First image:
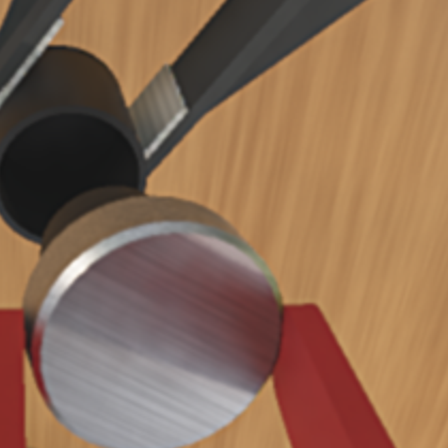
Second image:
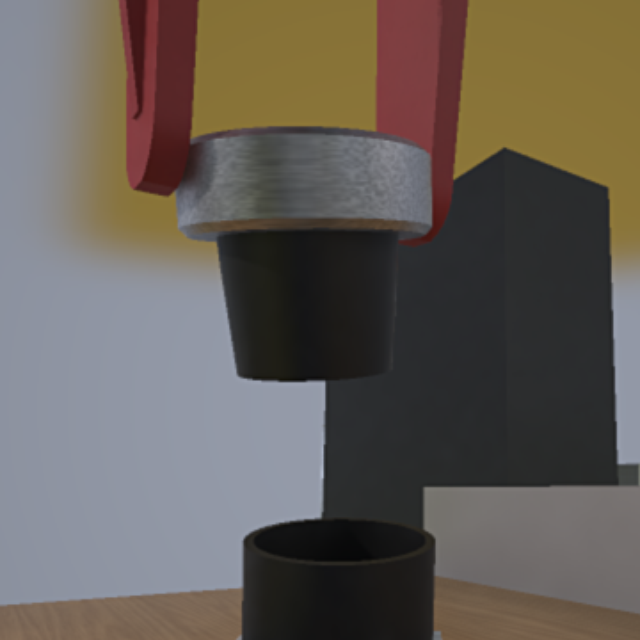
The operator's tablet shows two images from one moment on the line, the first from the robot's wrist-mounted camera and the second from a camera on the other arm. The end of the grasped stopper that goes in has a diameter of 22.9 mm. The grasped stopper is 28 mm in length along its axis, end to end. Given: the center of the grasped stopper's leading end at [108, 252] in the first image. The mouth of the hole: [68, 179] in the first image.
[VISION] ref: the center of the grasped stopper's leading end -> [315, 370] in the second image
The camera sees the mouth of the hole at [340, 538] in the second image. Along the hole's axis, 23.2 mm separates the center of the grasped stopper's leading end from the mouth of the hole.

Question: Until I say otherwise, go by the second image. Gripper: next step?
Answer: Tilt the grasped stopper's rear end 3.5° right and 7.7° to the far side, pivoting on its leading end. Move the grasped stopper 4 mm right and 1 mm to the far side. Then slide it straight in.

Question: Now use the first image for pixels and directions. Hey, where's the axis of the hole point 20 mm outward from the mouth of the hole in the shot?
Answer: [80, 238]

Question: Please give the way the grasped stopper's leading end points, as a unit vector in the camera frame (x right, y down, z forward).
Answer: [-0.18, -0.36, 0.92]

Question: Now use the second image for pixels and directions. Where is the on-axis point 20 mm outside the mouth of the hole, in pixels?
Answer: [343, 394]

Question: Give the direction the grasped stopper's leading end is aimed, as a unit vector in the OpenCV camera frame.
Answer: [0.02, 0.98, 0.18]

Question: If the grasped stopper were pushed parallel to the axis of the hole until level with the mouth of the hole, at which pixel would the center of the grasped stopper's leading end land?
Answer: [312, 540]

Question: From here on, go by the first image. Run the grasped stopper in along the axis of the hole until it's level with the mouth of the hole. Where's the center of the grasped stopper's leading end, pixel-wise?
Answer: [92, 182]

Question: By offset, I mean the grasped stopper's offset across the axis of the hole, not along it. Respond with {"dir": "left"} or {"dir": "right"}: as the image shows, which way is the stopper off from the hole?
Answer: {"dir": "right"}

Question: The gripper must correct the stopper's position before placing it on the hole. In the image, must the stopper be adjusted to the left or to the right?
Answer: To the left
